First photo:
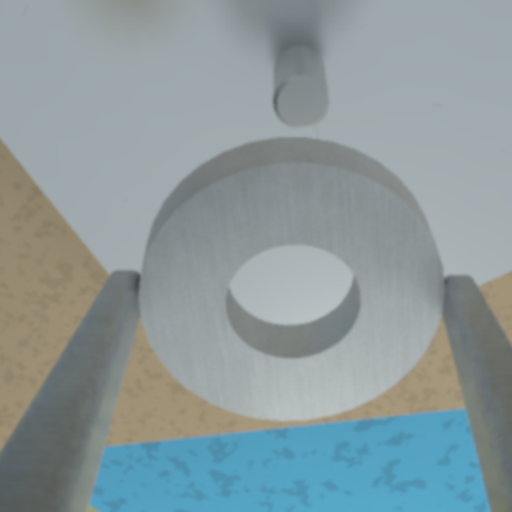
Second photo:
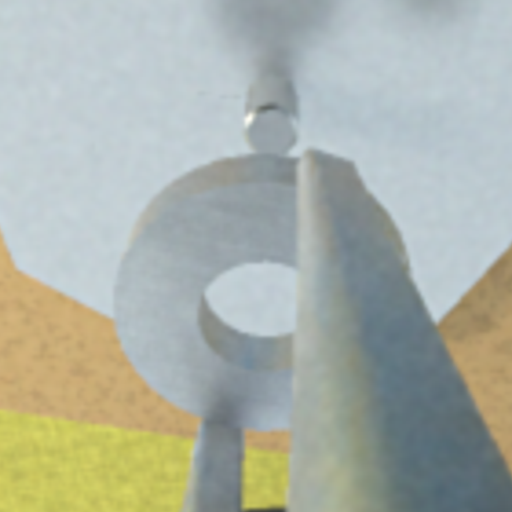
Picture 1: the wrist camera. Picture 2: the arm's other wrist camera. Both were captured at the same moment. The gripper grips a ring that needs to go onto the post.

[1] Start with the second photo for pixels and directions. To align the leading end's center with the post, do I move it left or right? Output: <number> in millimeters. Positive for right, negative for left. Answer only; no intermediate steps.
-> 0.0

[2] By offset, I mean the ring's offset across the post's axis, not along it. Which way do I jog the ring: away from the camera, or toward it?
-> away

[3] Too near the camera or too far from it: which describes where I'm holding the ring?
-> Too near the camera.
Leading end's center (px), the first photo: x=290, y=272
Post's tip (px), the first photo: x=301, y=104
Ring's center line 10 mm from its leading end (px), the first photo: x=293, y=301
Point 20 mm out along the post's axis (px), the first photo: x=302, y=132
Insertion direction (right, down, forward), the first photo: [-0.03, -0.55, 0.84]
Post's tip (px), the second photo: x=270, y=132
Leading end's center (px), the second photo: x=266, y=285
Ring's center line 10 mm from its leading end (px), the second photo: x=264, y=316
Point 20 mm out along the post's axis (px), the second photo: x=270, y=162
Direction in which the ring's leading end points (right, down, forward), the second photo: [0.01, -0.59, 0.81]
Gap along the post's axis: 85.3 mm
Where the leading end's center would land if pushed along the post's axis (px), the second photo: x=271, y=119
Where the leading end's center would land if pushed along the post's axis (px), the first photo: x=287, y=107

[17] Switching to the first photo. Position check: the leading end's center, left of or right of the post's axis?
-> Left

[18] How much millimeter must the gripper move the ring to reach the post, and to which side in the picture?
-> 3.7 mm to the right

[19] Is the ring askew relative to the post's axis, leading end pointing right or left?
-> Left

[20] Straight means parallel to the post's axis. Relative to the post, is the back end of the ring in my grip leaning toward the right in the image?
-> Yes
